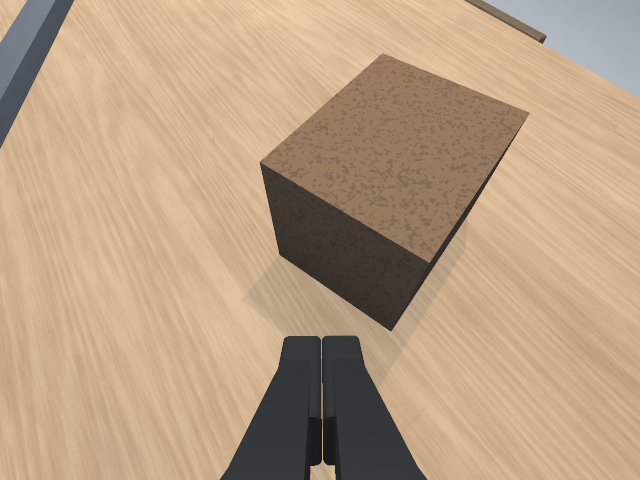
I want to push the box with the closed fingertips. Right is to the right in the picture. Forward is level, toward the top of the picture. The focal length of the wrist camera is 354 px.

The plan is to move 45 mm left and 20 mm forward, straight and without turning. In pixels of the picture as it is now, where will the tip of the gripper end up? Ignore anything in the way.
(172, 287)

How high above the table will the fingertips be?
34 mm

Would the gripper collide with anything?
No

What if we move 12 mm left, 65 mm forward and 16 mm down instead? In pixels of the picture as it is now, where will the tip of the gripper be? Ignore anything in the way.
(291, 199)
